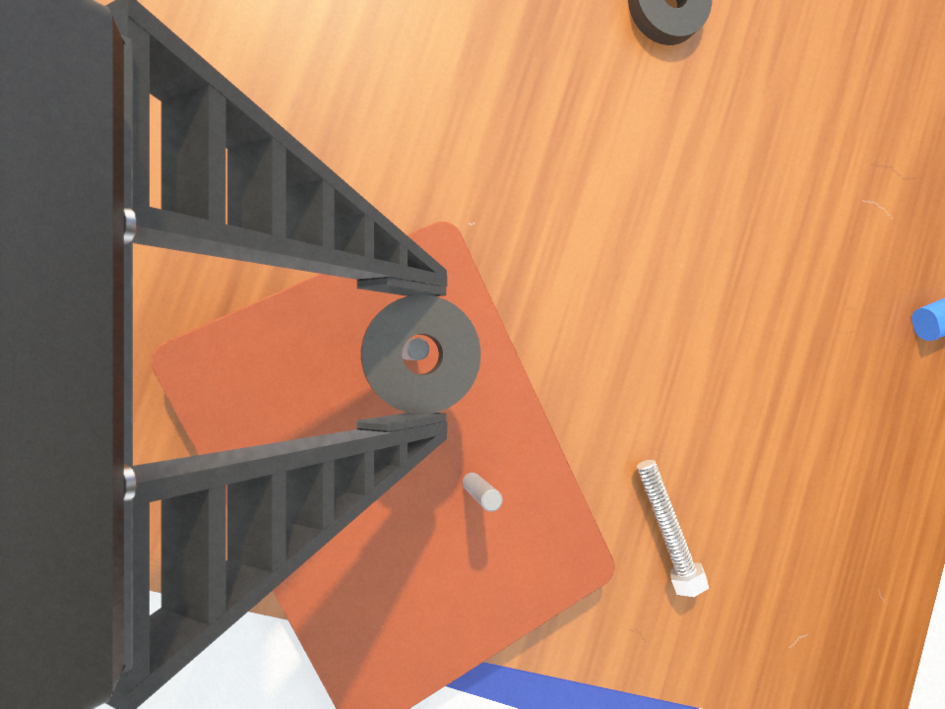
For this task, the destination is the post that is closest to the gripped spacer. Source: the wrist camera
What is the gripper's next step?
It's lined up and straight, so push it straight on.
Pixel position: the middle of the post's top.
(418, 349)
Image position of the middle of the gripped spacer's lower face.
(419, 354)
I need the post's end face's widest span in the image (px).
19 px
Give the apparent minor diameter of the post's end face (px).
19 px
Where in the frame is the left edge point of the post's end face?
(408, 349)
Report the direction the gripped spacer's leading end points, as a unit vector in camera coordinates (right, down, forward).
[-0.23, 0.00, 0.97]
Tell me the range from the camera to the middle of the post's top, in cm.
17.1 cm
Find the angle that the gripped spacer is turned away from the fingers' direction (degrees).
43°
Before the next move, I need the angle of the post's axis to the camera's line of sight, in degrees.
8°
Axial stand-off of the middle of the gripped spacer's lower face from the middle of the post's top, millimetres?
Unclear when looking along the axis: about 0 to 13 mm. A side view would help.
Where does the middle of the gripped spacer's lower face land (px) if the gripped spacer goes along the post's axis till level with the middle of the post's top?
(417, 354)
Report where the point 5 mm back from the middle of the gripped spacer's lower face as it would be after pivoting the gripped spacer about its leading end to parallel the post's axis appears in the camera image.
(421, 354)
